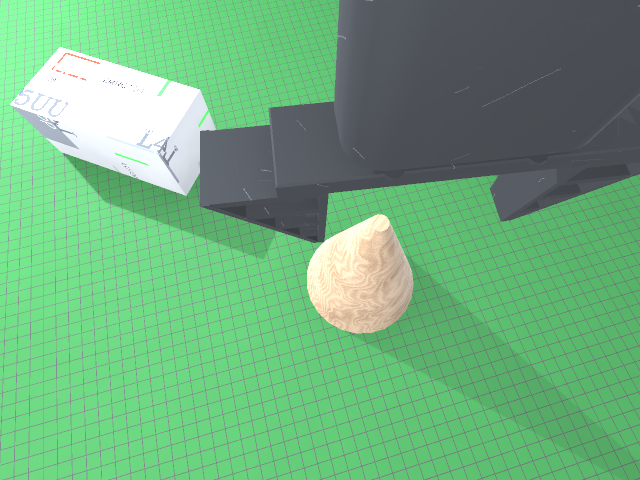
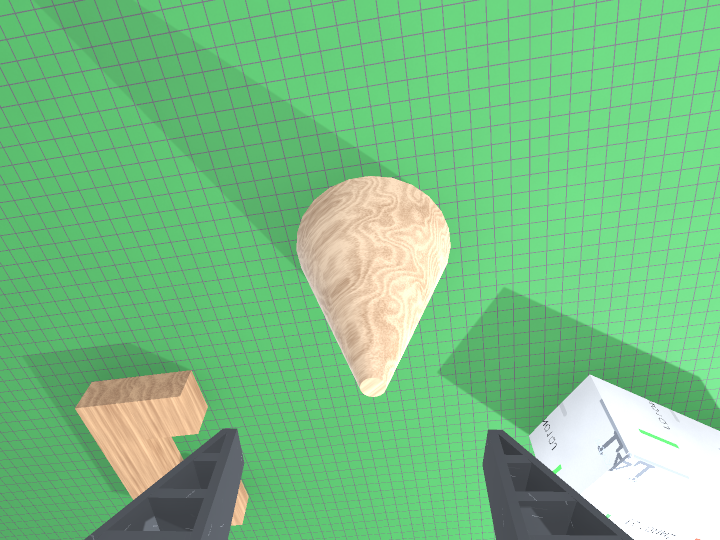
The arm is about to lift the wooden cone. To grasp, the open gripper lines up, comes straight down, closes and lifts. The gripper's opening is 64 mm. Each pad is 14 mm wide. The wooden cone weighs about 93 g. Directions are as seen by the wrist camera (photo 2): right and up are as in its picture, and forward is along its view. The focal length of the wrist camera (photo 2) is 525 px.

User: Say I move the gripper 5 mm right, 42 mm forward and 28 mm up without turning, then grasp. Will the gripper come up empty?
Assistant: Yes.

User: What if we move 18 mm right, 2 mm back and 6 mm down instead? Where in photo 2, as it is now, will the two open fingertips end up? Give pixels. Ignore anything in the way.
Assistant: [307, 473] and [557, 475]

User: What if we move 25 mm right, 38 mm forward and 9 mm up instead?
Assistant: [341, 382] and [533, 382]
